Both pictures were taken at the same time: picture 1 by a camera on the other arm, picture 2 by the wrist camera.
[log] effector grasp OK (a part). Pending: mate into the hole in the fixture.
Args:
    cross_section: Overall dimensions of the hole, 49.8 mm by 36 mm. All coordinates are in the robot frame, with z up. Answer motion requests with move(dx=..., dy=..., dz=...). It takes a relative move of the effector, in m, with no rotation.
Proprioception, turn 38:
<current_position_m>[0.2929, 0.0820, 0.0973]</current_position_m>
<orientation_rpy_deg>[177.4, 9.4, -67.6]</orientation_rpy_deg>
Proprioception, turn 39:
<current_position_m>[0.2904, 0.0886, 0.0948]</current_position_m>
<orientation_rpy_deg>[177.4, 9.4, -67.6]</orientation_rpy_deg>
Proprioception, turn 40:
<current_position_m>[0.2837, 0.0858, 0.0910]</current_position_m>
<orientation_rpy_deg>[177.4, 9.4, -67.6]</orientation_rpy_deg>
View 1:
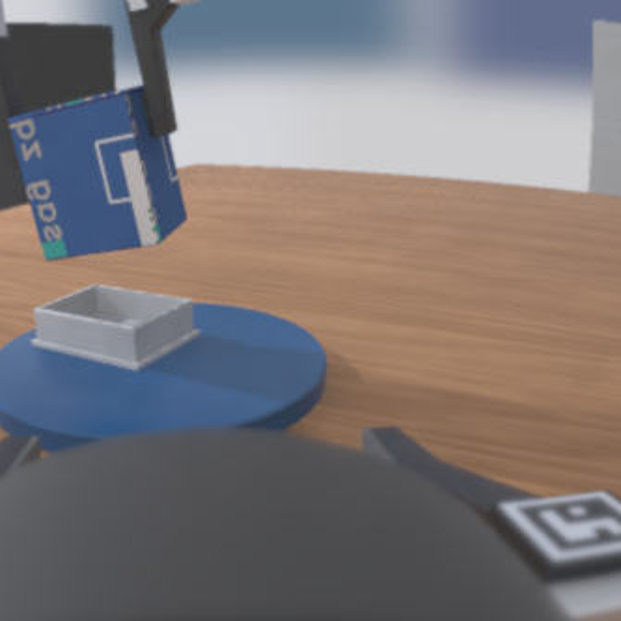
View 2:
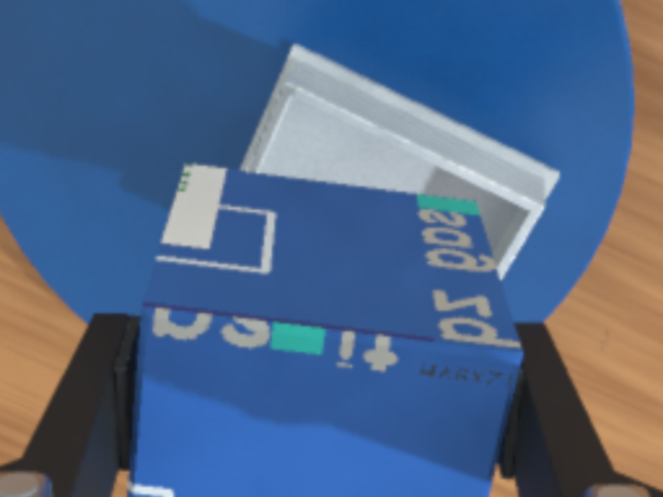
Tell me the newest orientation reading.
[177.4, 9.4, -67.6]
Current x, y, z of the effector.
[0.2837, 0.0858, 0.0910]
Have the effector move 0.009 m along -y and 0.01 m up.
move(dx=0.0000, dy=-0.0090, dz=0.0100)
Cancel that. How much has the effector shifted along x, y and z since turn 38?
[-0.0092, 0.0038, -0.0063]
